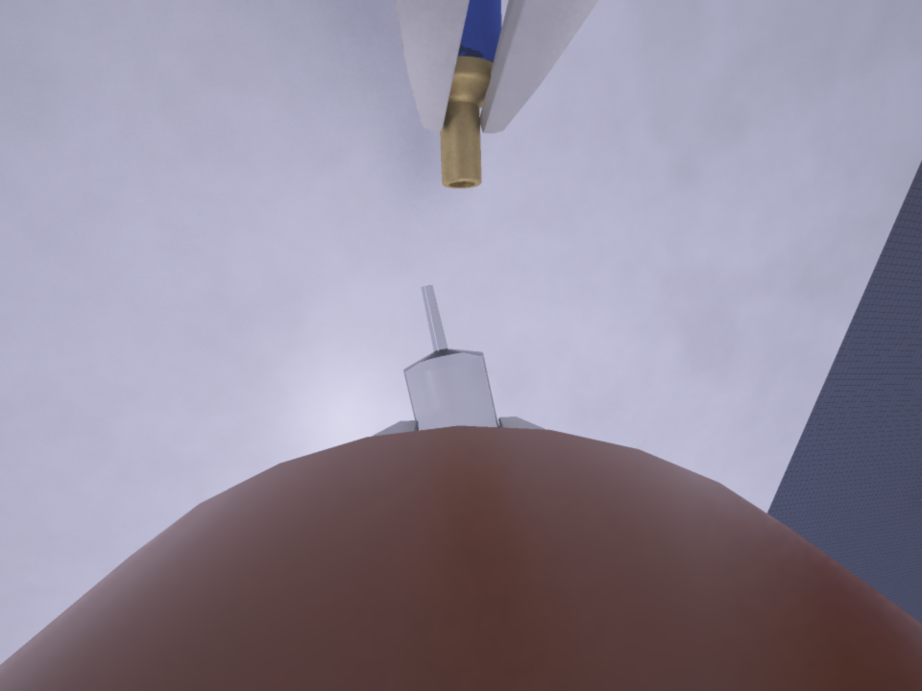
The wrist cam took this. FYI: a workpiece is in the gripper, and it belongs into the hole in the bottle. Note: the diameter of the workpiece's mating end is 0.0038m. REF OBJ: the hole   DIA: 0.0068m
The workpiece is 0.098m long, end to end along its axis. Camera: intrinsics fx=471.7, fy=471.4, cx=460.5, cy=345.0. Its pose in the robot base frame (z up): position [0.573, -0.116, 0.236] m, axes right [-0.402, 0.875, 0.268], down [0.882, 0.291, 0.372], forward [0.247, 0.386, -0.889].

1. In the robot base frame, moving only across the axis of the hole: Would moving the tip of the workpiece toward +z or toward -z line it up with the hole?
+z
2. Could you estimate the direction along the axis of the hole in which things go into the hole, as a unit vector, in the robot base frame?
[-0.89, -0.36, -0.28]
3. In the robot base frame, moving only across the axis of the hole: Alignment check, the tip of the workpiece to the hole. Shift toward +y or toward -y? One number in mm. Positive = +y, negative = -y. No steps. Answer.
8.6
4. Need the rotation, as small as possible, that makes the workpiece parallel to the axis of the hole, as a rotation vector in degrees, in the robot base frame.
[2, 3, -9]
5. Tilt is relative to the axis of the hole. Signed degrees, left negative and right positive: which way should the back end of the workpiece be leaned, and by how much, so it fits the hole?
-10°
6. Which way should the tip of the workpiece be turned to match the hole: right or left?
Right
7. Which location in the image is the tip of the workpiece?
(426, 286)
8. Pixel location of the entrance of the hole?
(461, 184)
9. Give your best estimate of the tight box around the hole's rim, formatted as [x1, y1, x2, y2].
[448, 181, 475, 187]
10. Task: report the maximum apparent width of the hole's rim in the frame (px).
27 px
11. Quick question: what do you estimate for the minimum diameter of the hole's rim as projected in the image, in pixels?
6 px
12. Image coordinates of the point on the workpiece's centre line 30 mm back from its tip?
(451, 397)
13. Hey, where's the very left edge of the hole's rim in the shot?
(448, 185)
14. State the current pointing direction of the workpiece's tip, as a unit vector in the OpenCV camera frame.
[-0.21, -0.97, -0.11]
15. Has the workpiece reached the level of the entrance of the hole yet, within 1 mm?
no
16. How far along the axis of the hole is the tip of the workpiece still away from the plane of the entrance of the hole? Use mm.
24.9 mm
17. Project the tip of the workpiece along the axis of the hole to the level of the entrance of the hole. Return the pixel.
(422, 185)
